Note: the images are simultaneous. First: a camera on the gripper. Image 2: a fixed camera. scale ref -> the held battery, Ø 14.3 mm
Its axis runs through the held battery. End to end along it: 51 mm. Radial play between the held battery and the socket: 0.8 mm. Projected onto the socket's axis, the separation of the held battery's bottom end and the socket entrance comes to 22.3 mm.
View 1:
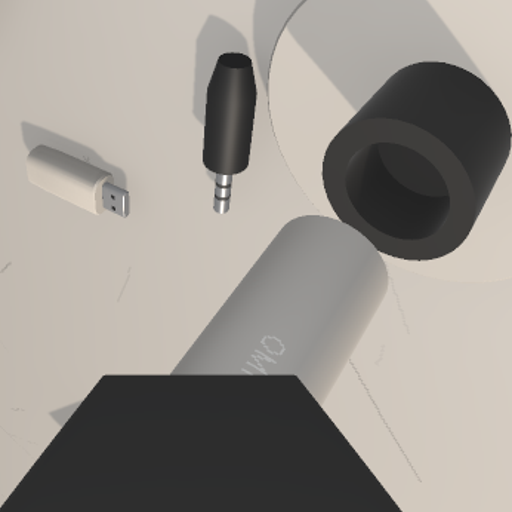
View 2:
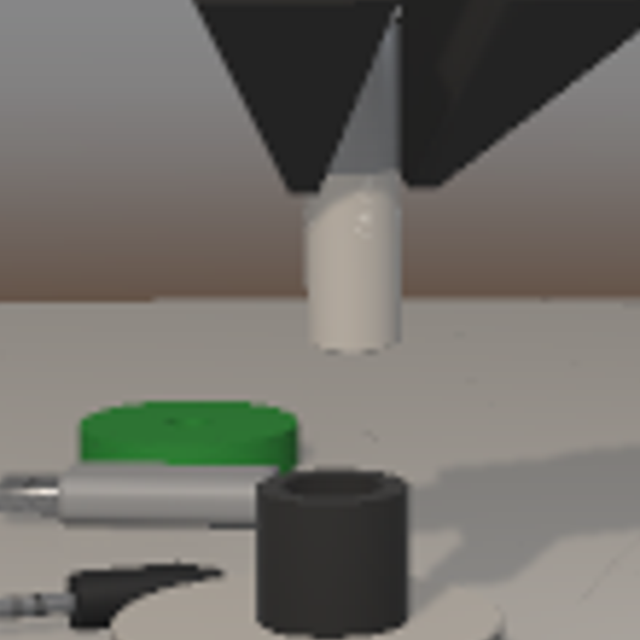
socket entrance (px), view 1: [396, 192]
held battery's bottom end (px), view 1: [332, 264]
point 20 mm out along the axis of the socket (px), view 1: [336, 276]
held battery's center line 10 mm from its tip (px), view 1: [294, 320]
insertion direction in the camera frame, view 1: [0.54, -0.68, 0.49]
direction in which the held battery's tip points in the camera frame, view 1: [0.51, -0.71, 0.48]
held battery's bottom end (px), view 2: [354, 342]
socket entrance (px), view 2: [332, 485]
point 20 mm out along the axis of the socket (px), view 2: [332, 358]
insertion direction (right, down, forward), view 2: [-0.02, 0.98, 0.18]
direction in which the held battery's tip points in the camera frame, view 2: [-0.02, 0.98, 0.22]
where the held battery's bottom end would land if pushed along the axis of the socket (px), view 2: [355, 483]
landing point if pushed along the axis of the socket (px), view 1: [400, 171]
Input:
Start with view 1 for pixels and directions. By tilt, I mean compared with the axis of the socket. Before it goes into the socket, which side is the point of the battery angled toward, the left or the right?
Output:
It's angled toward the left.
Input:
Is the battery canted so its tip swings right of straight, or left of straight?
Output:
Left
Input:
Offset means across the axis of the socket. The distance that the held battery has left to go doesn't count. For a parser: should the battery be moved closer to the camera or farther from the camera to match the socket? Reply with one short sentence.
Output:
It should be moved farther from the camera.
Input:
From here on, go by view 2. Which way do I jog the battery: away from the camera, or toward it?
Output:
toward
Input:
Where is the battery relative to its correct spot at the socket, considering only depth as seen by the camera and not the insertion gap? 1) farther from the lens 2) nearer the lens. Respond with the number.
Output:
1
